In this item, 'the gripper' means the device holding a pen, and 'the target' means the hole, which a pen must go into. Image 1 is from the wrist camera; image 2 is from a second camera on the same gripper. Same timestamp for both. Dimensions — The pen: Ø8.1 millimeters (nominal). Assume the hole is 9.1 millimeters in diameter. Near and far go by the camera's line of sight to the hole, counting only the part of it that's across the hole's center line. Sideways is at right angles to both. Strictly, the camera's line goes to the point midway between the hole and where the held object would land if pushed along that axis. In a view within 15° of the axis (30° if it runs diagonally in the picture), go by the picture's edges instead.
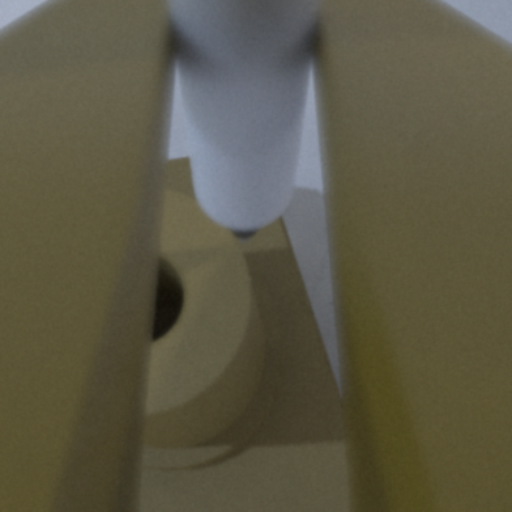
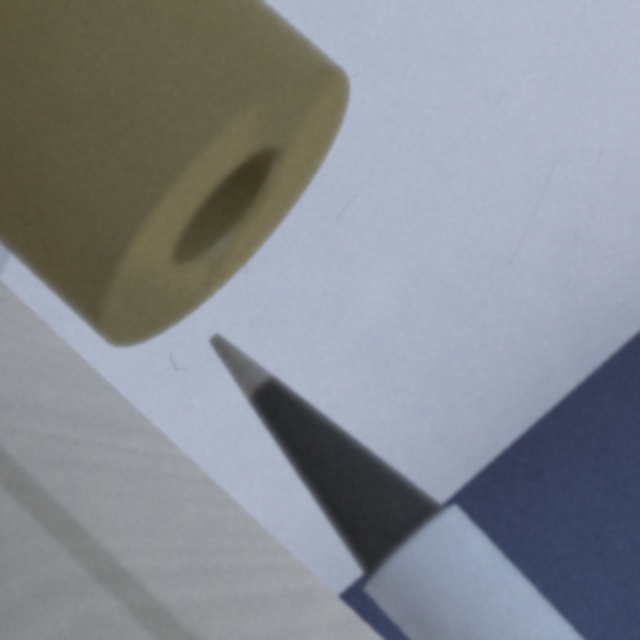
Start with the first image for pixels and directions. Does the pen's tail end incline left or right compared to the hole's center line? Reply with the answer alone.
right

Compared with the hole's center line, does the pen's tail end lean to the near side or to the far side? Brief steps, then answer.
If it were straight, the pen would be seen about 16° from end-on
It's seen about 14° from end-on
Its tail end leans 16 - 14 = 2° to the near side, so its leading end points to the far side
Final answer: near side

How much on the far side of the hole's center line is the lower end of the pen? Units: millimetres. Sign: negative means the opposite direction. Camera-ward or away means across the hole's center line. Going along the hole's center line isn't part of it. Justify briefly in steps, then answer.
The first image: leading end at (244, 238), hole at (136, 296)
The second image: leading end at (213, 337), hole at (227, 211)
Let g be the gap along the axis, d the offset away from the first image's camera, and s the offset to the right in the first image
s ≈ 11.5 mm
In the first image it looks -1.2 mm out along the axis: 0.27 g + 0.95 d - 0.17 s = -1.2
In the second image it looks 4.8 mm out along the axis: 0.96 g + 0.18 d + 0.24 s = 4.8
Solving: g = 2.1 mm, d = 0.2 mm
Final answer: 0.2
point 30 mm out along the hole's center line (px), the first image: (76, 203)
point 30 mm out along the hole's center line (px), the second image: (591, 539)
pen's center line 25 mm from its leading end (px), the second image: (469, 611)
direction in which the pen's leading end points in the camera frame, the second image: [-0.66, -0.73, 0.15]
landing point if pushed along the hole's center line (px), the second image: (191, 317)
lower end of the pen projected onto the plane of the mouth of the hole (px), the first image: (245, 244)

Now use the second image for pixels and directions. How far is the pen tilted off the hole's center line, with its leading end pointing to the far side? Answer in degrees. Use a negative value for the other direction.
0
